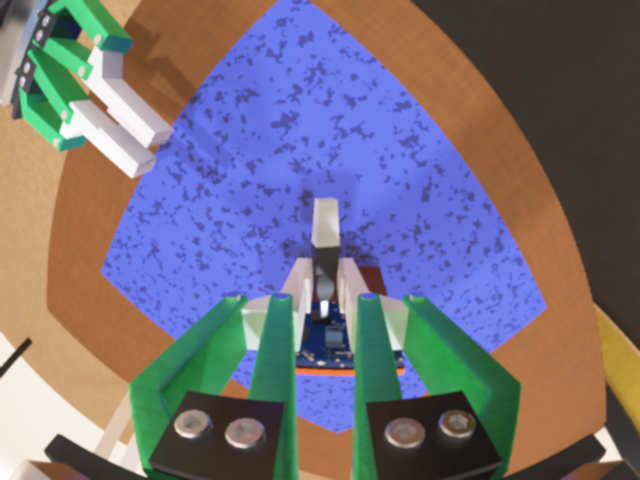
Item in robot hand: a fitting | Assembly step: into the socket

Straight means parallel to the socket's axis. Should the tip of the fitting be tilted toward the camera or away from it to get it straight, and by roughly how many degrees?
Away from the camera, 7°
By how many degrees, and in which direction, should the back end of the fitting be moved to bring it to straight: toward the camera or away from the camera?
7°, toward the camera
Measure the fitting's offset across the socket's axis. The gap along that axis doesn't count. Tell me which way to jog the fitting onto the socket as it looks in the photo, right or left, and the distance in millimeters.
Right, 5.1 millimeters
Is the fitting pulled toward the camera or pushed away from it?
pushed
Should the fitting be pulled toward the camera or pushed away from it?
pulled
